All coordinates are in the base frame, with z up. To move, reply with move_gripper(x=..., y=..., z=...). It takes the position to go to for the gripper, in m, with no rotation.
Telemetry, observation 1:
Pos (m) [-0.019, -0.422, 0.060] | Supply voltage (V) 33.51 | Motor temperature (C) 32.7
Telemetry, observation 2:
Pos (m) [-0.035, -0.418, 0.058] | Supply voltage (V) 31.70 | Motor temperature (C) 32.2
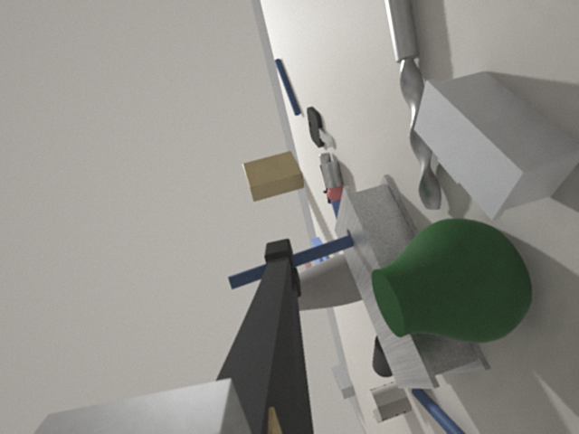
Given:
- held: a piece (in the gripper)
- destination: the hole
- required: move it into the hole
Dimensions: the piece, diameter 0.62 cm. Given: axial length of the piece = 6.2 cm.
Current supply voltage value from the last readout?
31.70 V
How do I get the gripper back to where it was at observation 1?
move_gripper(x=-0.019, y=-0.422, z=0.060)
